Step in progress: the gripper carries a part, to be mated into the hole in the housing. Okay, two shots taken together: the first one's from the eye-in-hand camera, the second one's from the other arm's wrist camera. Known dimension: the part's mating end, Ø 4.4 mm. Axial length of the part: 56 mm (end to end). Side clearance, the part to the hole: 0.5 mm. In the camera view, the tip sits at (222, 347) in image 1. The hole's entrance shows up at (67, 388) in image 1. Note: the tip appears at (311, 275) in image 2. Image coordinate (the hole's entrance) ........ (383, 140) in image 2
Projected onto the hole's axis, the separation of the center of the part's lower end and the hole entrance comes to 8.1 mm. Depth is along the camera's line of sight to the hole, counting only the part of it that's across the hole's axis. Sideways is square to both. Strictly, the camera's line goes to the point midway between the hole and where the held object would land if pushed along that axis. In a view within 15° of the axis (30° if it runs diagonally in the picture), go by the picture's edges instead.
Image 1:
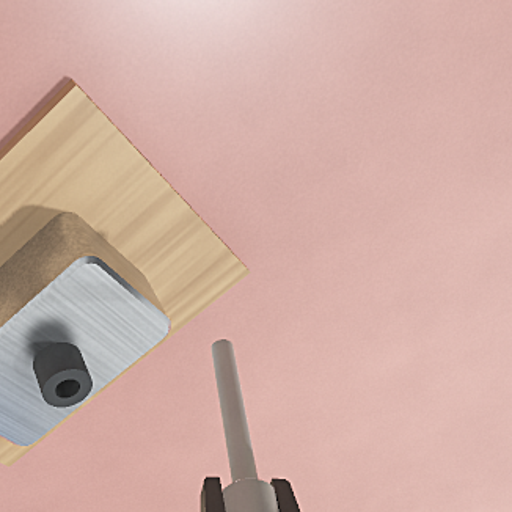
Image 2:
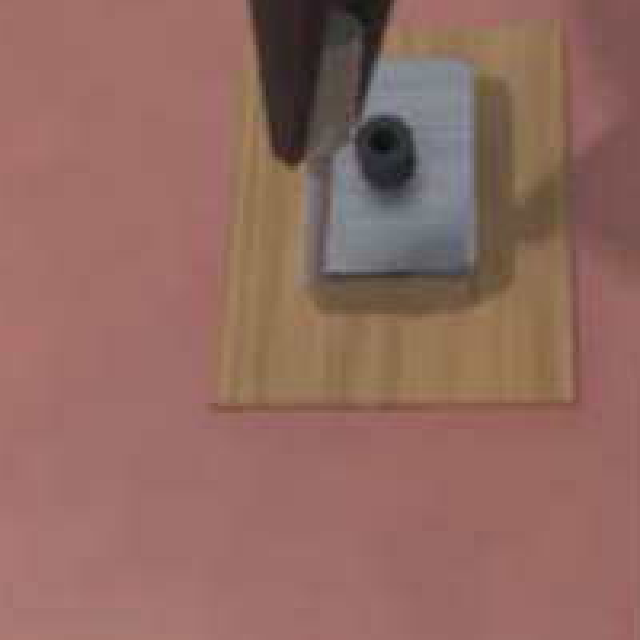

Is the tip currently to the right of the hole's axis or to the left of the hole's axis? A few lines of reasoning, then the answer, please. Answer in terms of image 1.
Tip at (222, 347), hole at (67, 388)
Gap along the axis ≈ 8.1 mm
Pushed straight in, it lands at (206, 321)
Its miss has a component of 154.0 px to the right
Scale that way ≈ 4.87 px/mm
Offset = 154.0 / 4.87 = 31.6 mm
Final answer: right

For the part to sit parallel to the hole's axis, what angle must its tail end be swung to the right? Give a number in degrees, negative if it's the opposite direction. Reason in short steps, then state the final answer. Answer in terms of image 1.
Tip at (222, 347)
30 mm back along its center line: (242, 468)
If it were straight, that would be at (291, 460)
The difference has a component of 47.7 px to the left
At about 5.96 px/mm, that's 47.7 / 5.96 = 8.0 mm
Its tail end leans asin(8.0 / 30) = 15° that way, so its tip points to the right
Final answer: 15
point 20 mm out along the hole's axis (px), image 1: (94, 460)
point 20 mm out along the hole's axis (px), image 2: (372, 82)
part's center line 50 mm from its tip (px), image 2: (327, 60)
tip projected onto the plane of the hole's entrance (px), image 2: (317, 294)

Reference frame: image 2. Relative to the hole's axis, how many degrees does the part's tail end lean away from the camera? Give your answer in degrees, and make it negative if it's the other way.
10

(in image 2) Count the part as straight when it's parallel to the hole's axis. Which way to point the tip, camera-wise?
Away from the camera.
